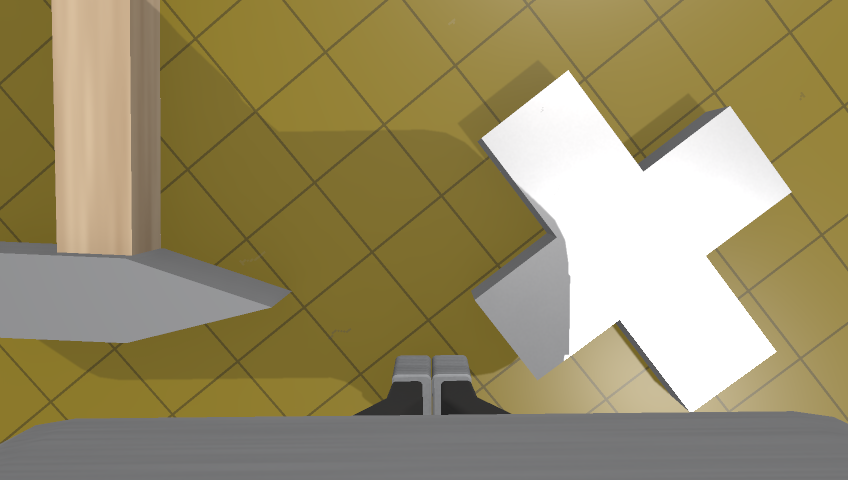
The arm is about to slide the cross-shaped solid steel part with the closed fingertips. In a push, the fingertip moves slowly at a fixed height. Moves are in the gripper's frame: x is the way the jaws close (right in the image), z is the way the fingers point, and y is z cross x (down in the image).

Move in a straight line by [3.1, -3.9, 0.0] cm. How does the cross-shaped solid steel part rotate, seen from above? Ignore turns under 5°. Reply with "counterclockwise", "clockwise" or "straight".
clockwise

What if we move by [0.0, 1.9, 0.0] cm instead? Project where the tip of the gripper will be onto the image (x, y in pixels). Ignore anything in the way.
[432, 463]

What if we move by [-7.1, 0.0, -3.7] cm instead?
[93, 465]

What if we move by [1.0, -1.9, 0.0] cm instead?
[467, 326]
